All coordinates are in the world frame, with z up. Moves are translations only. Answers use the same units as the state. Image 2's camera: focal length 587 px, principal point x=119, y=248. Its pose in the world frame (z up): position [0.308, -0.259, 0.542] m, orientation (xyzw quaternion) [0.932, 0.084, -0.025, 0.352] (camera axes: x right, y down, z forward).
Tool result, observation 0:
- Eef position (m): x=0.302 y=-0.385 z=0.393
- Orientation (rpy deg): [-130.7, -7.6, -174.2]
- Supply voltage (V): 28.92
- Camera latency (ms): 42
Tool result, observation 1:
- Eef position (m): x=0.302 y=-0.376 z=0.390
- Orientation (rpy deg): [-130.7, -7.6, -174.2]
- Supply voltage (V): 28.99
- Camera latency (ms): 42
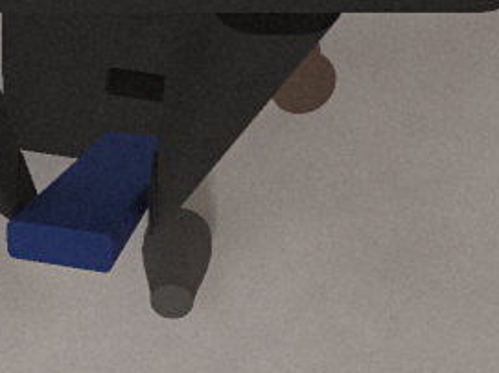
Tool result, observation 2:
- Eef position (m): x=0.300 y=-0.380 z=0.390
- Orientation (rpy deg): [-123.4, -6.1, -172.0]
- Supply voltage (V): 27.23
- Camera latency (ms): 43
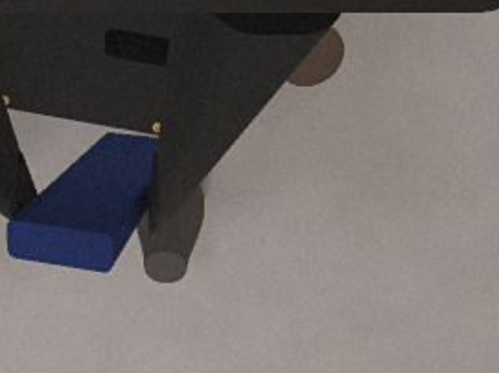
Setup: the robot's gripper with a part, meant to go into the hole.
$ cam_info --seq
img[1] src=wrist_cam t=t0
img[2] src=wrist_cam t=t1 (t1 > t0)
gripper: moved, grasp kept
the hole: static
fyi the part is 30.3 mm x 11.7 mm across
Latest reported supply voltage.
27.23 V

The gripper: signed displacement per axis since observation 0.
x=-0.002 y=0.005 z=-0.003

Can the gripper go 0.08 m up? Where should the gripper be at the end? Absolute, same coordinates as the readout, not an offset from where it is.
x=0.300 y=-0.380 z=0.470
